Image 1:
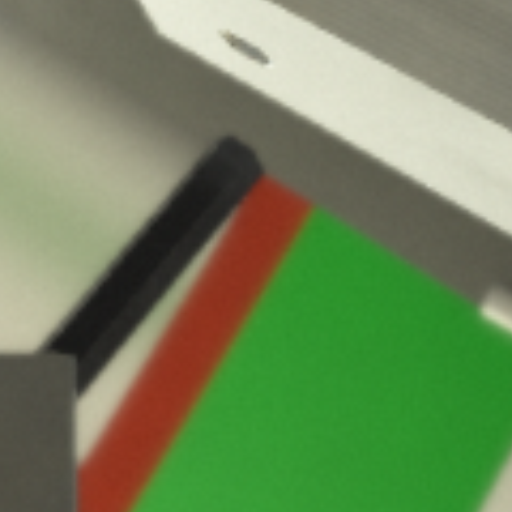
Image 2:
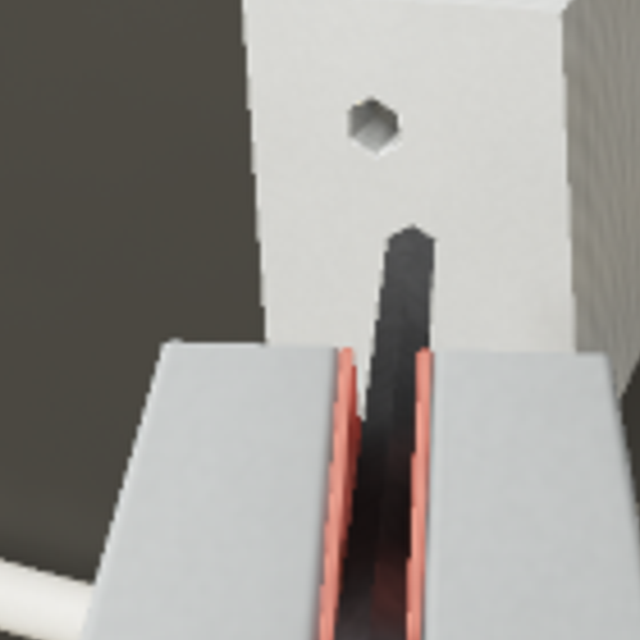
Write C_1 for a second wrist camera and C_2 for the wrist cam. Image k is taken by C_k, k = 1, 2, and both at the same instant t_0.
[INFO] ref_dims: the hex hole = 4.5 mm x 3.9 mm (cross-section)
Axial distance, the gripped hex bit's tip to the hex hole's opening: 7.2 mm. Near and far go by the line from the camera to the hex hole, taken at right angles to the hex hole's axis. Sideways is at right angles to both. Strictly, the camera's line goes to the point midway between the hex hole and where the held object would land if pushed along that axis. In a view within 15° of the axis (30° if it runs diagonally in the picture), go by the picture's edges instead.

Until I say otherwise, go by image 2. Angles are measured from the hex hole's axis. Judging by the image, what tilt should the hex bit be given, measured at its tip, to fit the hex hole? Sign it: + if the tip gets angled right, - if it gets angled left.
13°
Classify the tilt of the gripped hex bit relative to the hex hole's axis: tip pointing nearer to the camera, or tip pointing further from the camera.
further
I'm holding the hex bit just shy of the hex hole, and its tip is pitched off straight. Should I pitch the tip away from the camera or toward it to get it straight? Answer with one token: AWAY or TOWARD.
TOWARD
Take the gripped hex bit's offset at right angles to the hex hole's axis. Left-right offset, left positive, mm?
-8 mm
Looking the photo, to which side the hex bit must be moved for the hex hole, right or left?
Left
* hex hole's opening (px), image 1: [246, 49]
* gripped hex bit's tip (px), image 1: [241, 153]
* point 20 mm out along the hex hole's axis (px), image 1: [86, 303]
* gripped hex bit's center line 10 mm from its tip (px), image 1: [145, 268]
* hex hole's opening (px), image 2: [373, 127]
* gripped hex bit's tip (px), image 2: [411, 249]
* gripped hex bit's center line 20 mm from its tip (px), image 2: [395, 405]
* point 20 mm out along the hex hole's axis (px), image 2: [251, 254]
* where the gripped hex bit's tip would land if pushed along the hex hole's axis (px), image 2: [447, 203]
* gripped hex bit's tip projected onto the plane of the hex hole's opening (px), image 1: [301, 58]
